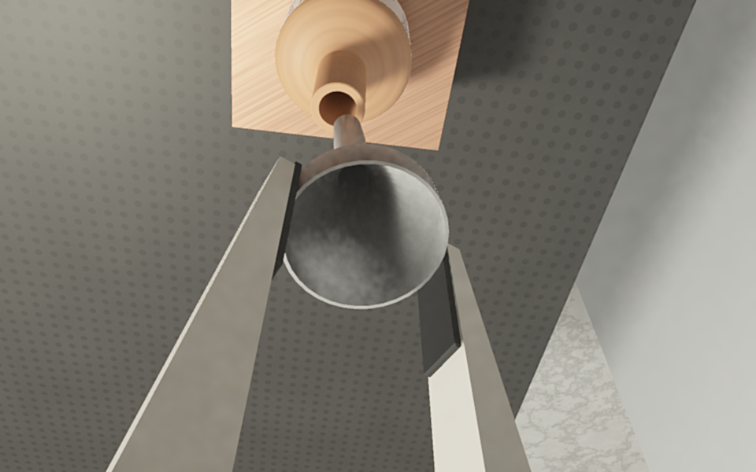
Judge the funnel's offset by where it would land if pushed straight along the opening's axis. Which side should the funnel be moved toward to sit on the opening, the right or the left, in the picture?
left

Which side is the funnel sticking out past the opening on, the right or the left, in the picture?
right

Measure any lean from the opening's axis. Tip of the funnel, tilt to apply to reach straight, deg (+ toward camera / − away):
8°

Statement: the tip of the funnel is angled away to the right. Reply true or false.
false

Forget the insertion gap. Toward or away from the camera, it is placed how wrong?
Too far away from the camera

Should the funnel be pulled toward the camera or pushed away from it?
pulled

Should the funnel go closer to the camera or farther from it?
Closer
